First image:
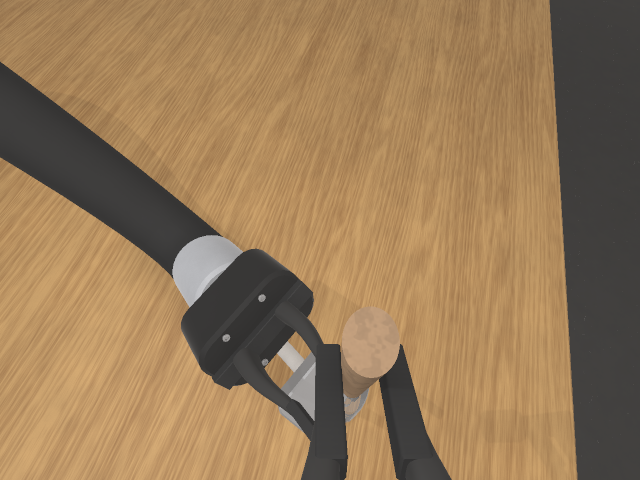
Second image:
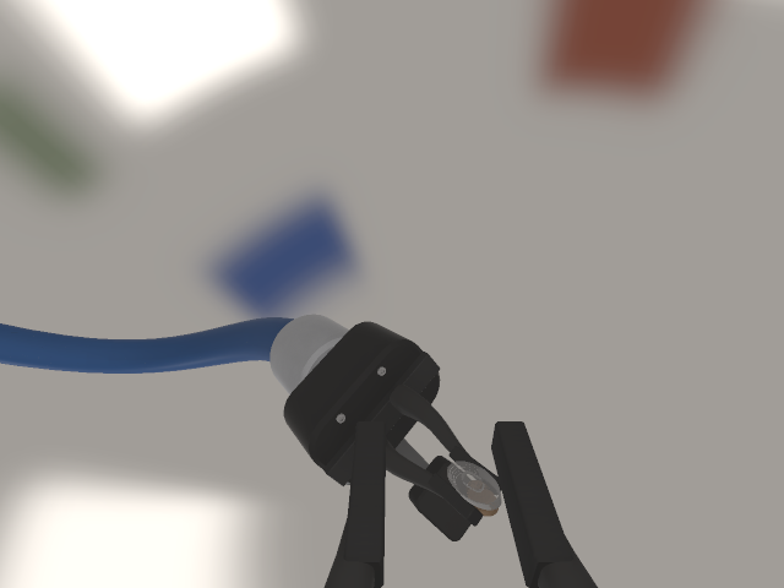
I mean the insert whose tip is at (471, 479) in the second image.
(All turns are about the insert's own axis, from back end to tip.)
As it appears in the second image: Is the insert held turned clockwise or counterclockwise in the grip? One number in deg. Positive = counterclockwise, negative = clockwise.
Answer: 11.0
